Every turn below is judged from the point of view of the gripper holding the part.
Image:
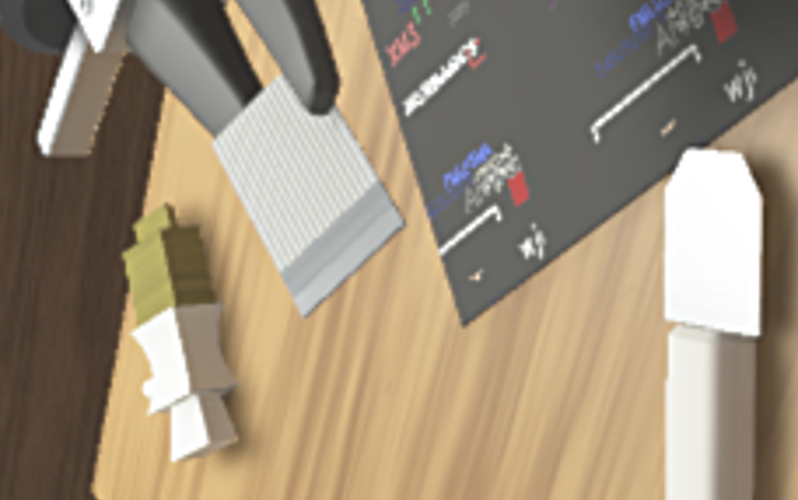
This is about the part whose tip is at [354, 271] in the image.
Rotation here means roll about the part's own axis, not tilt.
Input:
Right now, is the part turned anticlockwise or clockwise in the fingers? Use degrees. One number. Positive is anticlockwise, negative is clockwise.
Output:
+27.1

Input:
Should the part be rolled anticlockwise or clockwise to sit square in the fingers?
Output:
Clockwise
